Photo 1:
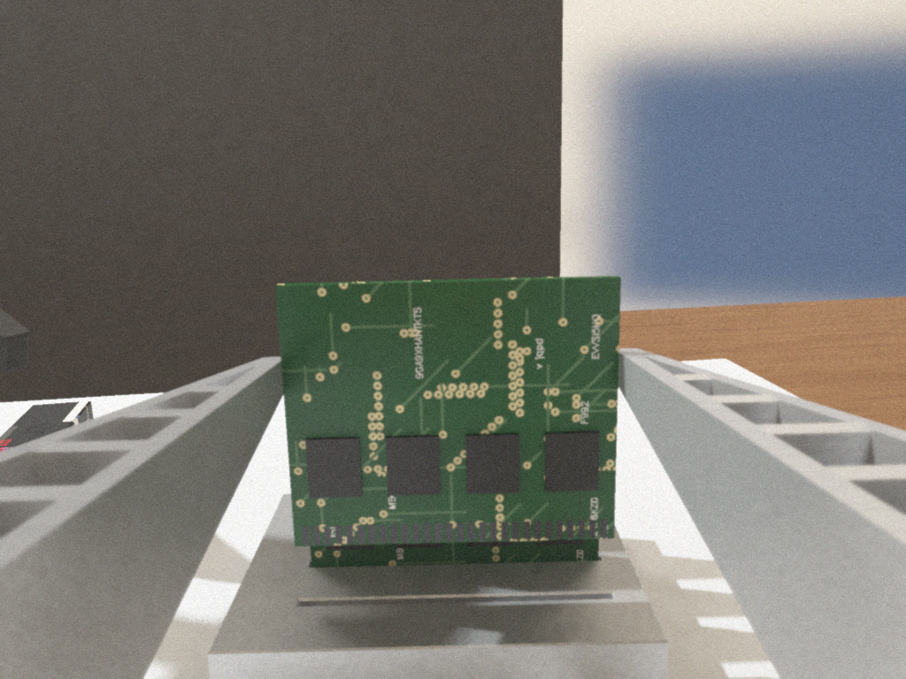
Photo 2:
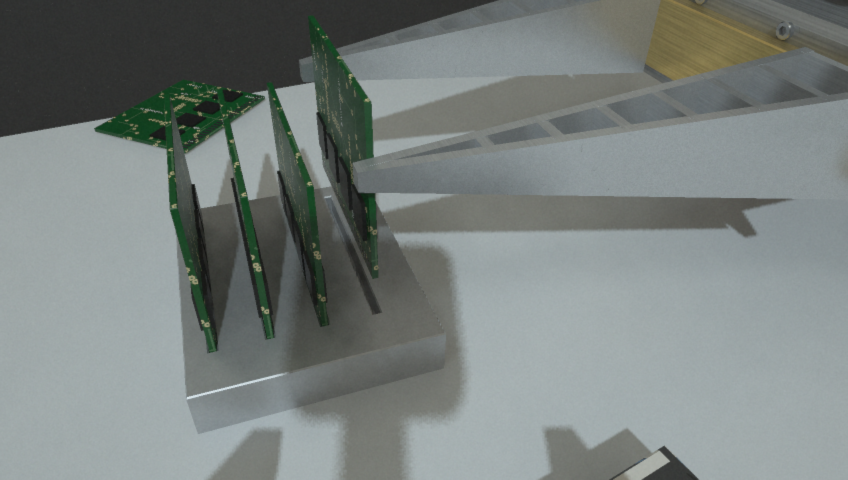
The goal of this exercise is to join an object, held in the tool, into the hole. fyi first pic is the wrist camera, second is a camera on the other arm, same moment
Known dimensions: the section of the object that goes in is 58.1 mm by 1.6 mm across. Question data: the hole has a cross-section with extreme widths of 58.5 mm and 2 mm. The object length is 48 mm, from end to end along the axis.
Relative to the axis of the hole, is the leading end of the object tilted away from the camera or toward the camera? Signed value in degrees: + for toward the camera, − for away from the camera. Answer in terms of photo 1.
0
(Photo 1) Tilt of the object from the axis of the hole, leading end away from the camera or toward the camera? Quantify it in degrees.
0°
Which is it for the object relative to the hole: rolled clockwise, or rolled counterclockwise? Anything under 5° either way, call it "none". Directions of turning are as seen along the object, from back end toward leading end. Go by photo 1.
none
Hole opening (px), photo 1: (456, 598)
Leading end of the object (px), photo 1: (454, 541)
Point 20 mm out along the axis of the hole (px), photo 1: (453, 499)
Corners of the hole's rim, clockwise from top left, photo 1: (302, 599), (609, 591), (611, 597), (300, 605)
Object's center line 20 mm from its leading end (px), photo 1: (452, 437)
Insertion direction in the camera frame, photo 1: [0.02, 0.97, 0.23]
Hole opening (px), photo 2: (349, 247)
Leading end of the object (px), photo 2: (347, 215)
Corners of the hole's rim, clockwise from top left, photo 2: (325, 198), (331, 197), (380, 310), (372, 312)
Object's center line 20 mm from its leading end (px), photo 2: (342, 155)
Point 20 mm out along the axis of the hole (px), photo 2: (345, 191)
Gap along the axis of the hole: 12 mm
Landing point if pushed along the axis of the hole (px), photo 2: (349, 247)
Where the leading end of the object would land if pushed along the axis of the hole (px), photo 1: (455, 598)
